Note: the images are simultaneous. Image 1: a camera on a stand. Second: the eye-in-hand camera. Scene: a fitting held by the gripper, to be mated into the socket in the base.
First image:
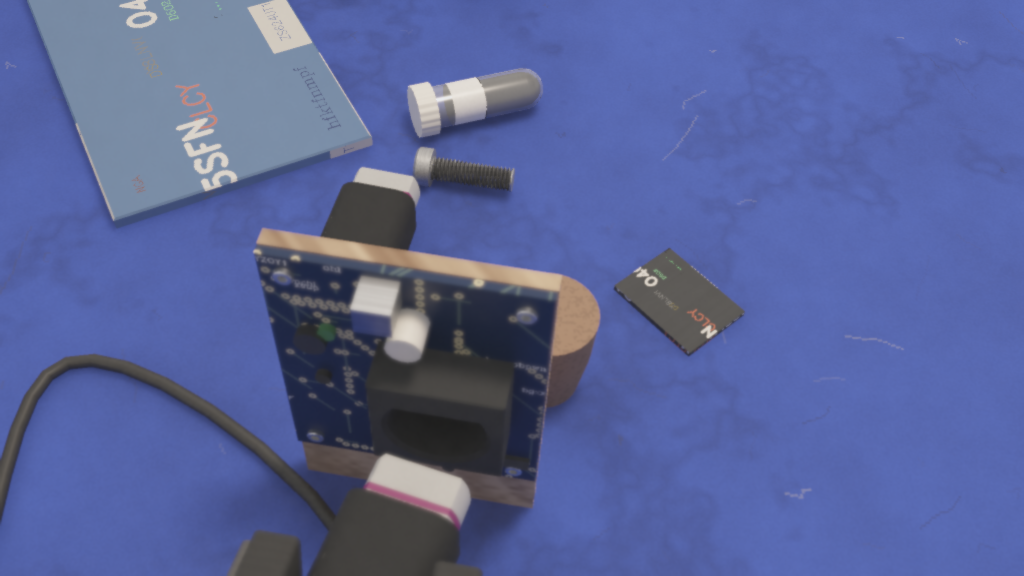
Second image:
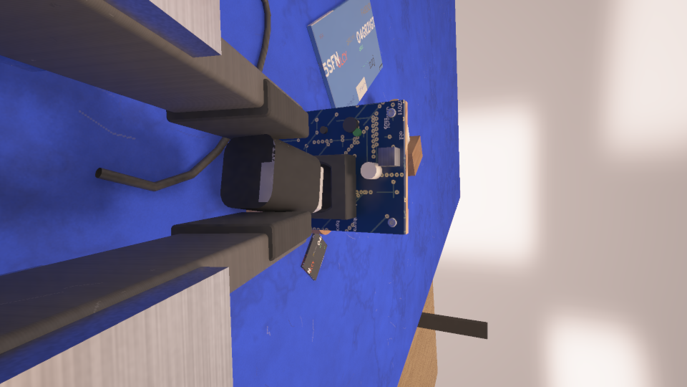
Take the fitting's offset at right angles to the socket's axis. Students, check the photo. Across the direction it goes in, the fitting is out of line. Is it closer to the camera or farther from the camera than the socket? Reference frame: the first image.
Closer

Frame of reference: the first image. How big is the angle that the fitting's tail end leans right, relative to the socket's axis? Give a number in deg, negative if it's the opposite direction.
-9.5

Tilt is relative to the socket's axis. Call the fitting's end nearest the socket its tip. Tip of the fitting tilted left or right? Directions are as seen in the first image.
Right

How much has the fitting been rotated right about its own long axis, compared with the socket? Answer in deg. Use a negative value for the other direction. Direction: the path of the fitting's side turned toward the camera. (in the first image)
-0.9

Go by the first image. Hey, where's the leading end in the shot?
(424, 479)

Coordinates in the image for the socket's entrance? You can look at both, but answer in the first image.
(435, 434)

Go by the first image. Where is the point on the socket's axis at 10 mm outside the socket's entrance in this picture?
(425, 474)

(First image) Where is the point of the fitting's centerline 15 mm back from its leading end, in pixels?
(395, 544)

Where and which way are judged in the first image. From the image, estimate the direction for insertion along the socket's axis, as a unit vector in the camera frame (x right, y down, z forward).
[0.17, -0.77, 0.61]

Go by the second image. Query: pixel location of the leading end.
(310, 189)

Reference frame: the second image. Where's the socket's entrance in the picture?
(317, 187)

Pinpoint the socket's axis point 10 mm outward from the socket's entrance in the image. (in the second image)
(305, 187)

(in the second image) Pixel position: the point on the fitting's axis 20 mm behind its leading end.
(282, 181)

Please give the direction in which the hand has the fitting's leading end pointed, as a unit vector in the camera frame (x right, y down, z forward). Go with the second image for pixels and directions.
[0.42, 0.13, 0.90]

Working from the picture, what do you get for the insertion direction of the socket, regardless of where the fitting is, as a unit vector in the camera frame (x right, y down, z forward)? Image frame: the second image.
[0.42, -0.03, 0.91]

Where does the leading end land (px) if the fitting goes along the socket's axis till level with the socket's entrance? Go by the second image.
(325, 188)

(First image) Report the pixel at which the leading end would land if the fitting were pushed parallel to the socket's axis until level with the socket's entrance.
(438, 423)
